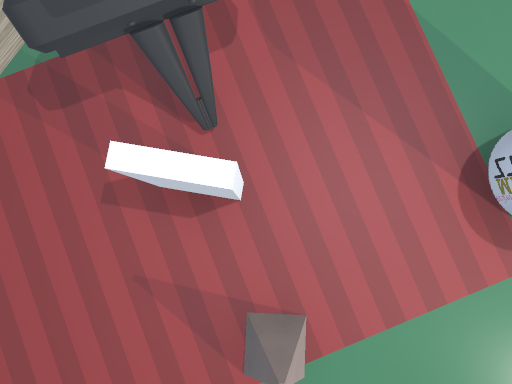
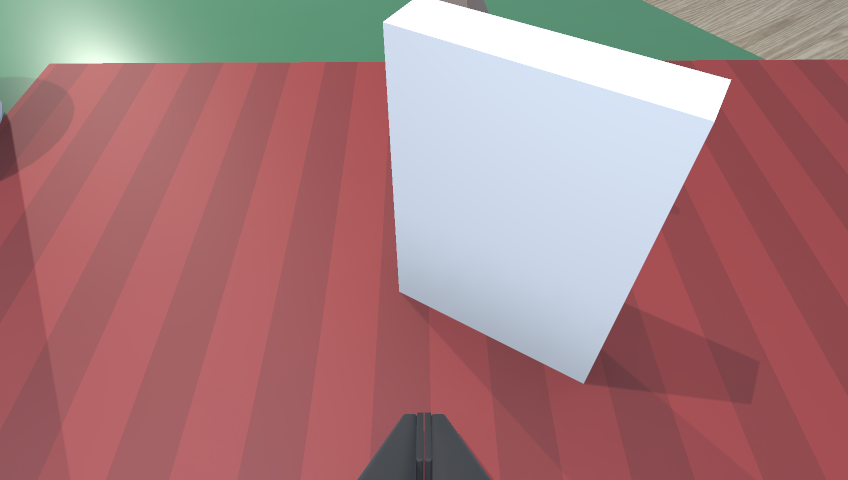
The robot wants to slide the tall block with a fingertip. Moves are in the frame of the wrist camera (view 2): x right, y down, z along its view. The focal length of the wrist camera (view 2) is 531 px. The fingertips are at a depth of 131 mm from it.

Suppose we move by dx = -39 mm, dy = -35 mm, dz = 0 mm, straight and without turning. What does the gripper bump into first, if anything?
Nothing
